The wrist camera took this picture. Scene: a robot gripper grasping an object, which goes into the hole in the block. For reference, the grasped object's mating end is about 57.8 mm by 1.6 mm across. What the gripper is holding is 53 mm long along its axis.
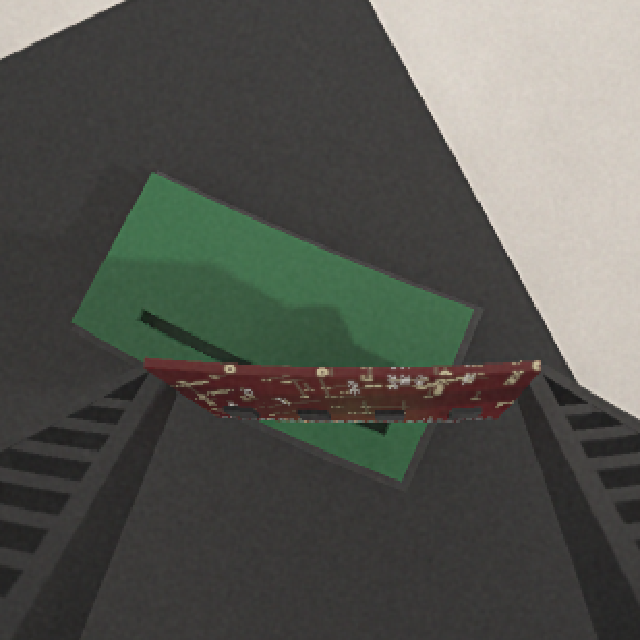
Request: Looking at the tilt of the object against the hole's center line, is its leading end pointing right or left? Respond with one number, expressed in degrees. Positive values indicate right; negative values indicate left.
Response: 1
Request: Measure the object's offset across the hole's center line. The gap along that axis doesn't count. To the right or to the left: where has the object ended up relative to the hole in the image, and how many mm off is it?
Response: To the right, 21.0 mm
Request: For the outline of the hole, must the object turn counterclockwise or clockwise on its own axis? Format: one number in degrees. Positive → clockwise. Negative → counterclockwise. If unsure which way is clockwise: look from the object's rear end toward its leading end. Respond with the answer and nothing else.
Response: 23
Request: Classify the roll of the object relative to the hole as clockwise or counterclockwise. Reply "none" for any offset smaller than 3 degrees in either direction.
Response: counterclockwise
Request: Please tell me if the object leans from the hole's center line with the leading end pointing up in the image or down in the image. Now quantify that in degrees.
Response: 7 degrees down
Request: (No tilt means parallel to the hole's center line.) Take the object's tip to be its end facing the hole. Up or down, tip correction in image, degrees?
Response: Up 7°
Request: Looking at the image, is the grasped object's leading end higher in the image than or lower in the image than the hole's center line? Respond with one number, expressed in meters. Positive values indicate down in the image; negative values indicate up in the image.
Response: 0.0097
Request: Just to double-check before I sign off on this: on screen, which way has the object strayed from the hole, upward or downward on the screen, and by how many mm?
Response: Downward, 9.7 mm
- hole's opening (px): (258, 373)
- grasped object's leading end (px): (356, 419)
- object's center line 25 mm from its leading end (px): (349, 401)
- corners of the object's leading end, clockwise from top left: (223, 410), (492, 412), (493, 419), (222, 418)
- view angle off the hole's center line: 10 degrees
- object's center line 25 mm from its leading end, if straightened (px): (351, 419)
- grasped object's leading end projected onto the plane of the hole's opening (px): (357, 419)
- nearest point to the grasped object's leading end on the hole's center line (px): (256, 372)
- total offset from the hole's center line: 0.0231 m
